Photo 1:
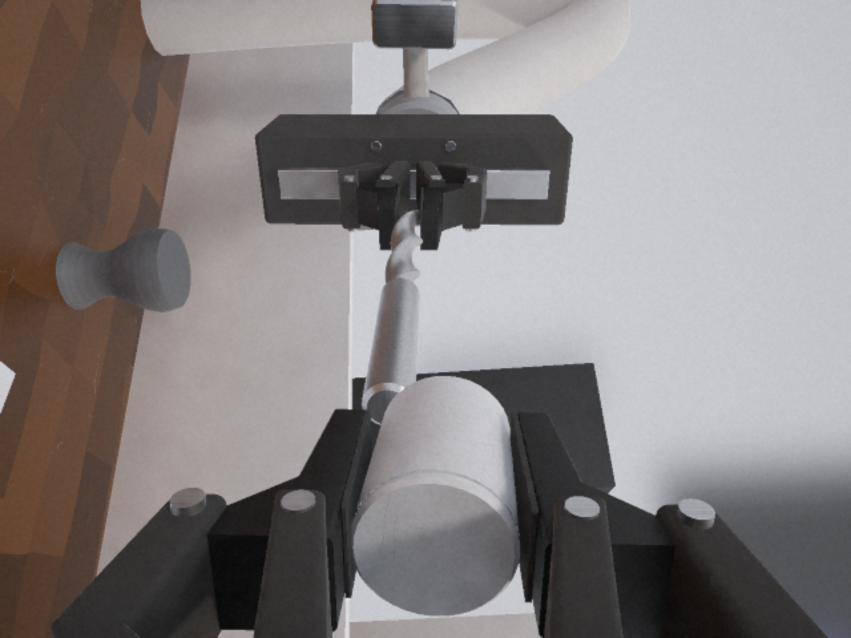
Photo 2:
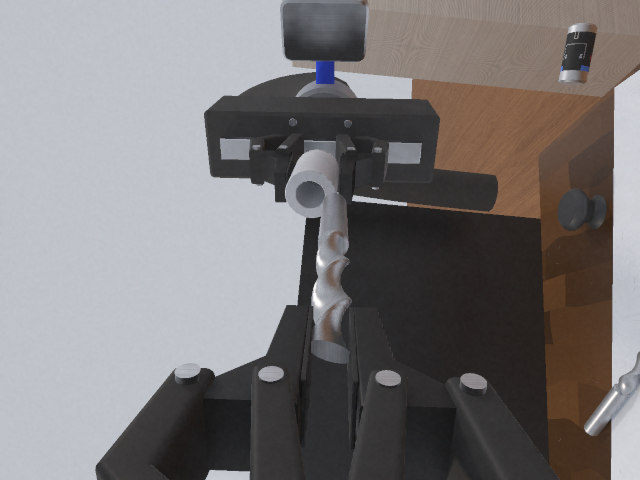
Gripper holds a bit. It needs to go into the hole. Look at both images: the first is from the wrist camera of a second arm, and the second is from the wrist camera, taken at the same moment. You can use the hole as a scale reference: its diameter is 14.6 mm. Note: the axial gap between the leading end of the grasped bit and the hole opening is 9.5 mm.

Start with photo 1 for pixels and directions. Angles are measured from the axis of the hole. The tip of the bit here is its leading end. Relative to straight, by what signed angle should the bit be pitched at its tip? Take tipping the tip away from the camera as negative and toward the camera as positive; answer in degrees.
+7.4°
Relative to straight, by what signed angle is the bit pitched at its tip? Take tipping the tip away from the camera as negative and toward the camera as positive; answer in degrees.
-7.4°
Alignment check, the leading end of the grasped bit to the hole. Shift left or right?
right
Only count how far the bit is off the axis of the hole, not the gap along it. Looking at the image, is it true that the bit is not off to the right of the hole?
Yes
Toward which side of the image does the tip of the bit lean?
Right
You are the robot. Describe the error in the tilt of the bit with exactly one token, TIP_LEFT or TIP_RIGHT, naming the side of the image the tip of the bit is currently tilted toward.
TIP_RIGHT
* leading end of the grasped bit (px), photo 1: (387, 407)
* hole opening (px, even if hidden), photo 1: (445, 433)
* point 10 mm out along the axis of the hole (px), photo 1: (447, 409)
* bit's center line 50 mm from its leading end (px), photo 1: (399, 303)
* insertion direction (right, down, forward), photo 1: [-0.08, 0.34, -0.94]
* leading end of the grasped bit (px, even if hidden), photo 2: (334, 203)
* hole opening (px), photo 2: (310, 195)
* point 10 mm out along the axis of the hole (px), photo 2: (307, 203)
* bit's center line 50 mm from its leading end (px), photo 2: (333, 239)
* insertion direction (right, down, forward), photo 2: [0.11, -0.47, 0.88]
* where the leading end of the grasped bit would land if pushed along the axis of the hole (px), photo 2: (335, 196)
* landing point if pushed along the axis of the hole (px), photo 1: (381, 430)
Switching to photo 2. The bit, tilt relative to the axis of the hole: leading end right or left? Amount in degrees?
left, 2.0 degrees
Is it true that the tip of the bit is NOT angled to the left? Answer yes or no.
no
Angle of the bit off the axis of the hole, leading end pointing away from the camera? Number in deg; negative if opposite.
8.8
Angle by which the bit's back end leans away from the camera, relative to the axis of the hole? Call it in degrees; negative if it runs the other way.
-8.8
